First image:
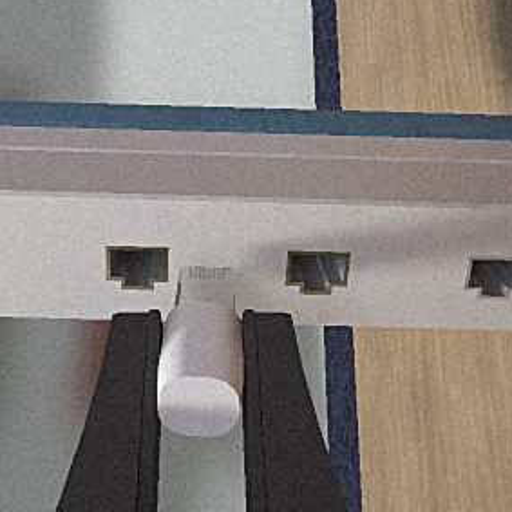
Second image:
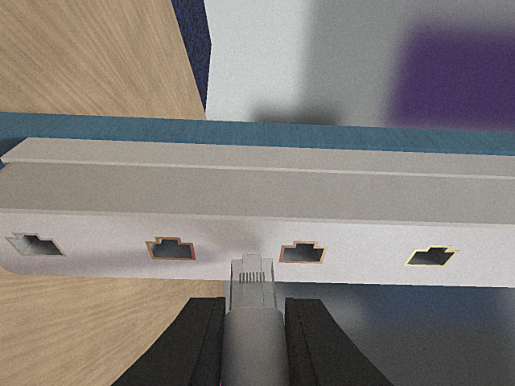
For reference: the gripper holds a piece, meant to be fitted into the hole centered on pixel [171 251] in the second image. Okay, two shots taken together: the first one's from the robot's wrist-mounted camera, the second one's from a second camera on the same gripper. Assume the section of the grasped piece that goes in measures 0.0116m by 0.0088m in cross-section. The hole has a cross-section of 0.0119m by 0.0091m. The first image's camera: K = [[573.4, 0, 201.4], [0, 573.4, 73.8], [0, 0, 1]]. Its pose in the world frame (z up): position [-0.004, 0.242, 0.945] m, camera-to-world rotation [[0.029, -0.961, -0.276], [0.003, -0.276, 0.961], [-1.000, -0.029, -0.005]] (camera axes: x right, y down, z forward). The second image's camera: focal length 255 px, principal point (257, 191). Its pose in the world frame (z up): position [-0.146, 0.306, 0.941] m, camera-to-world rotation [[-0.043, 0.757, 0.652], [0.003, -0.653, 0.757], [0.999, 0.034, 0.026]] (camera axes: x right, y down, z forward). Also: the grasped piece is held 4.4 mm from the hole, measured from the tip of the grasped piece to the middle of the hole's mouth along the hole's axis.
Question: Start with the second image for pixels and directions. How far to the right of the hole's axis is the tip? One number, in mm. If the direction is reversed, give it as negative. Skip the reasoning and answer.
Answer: +24.1

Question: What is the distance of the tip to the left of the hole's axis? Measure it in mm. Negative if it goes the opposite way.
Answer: -24.1

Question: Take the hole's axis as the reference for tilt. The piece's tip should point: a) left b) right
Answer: b

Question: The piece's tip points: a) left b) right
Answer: a
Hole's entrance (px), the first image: (317, 269)
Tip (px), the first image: (207, 280)
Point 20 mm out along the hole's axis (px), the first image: (337, 332)
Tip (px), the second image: (251, 264)
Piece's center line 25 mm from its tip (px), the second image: (255, 364)
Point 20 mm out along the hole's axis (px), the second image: (150, 318)
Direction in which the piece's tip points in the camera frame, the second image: [-0.05, -0.65, 0.76]
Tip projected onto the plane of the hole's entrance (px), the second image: (252, 252)
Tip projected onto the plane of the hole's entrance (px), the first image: (207, 267)

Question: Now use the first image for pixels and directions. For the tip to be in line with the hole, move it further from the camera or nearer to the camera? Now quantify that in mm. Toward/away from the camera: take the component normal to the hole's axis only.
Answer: Further, 4.4 mm

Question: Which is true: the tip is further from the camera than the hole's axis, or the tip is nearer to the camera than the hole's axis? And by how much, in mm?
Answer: Nearer, 4.4 mm
